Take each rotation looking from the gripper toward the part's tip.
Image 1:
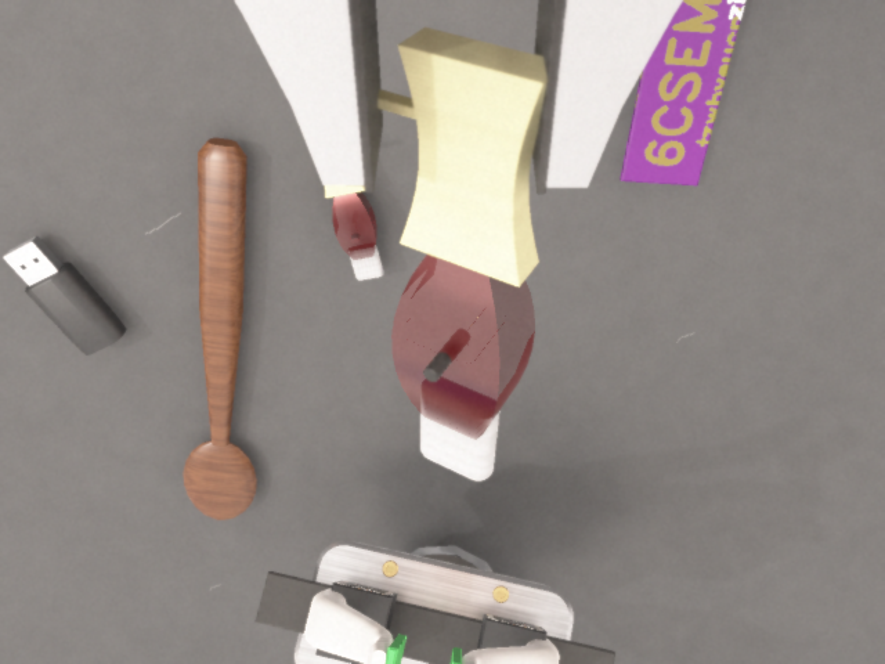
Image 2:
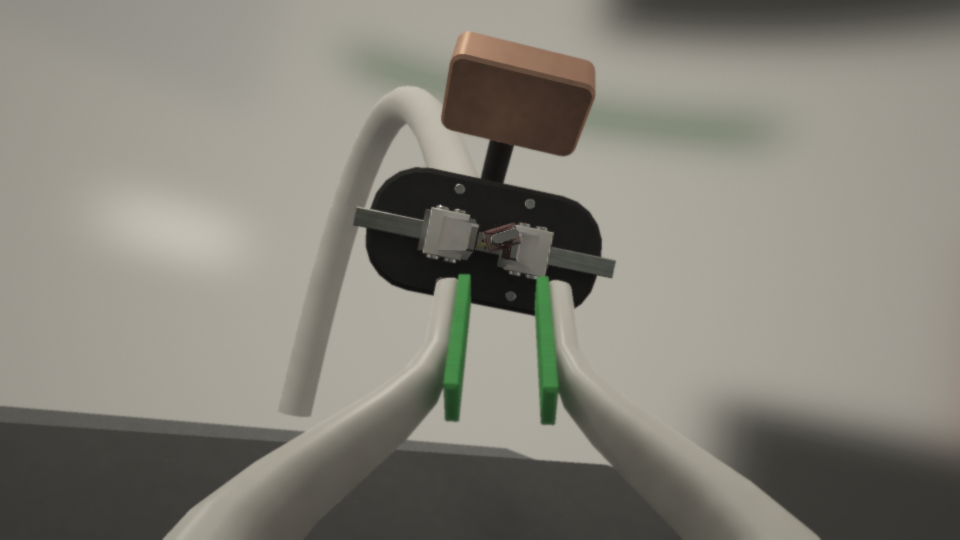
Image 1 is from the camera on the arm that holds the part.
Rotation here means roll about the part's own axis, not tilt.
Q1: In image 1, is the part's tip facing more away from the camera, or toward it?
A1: away
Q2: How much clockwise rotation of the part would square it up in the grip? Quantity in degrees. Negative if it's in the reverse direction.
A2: -29
